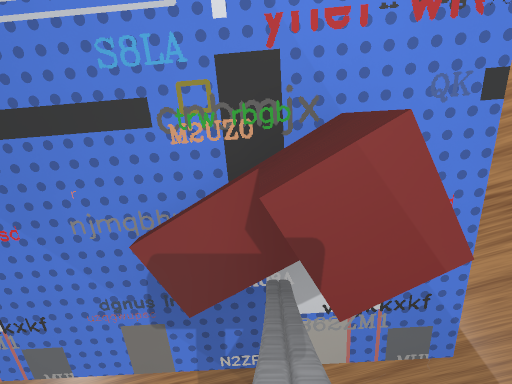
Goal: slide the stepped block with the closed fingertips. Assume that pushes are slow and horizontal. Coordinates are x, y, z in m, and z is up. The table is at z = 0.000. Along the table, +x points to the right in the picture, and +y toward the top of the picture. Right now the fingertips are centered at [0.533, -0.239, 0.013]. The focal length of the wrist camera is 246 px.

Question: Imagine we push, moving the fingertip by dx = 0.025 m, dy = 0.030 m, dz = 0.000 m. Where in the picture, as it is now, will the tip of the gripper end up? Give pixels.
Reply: [327, 234]

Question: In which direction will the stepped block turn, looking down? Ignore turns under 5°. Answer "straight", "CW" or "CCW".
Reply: CCW

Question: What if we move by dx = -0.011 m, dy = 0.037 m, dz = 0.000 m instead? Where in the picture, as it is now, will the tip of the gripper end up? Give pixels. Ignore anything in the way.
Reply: [257, 221]

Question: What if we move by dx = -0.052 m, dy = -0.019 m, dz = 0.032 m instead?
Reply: [164, 367]

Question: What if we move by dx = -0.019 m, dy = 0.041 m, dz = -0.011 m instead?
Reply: [242, 205]
